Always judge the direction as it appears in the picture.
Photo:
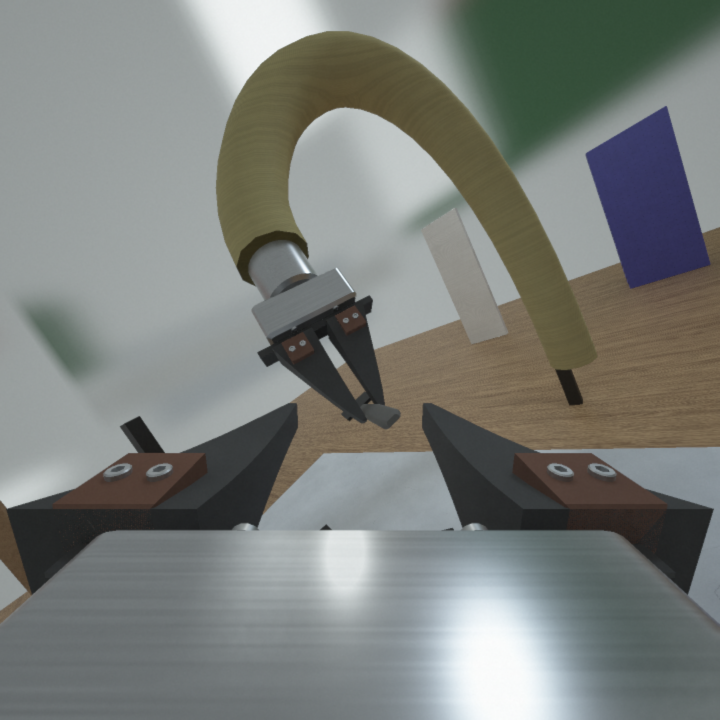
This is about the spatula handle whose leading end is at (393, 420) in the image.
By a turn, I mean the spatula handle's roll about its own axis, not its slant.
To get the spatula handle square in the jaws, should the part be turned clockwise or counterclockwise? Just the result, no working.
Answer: clockwise
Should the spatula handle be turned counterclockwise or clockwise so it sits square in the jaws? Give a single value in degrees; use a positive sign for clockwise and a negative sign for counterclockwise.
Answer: +13
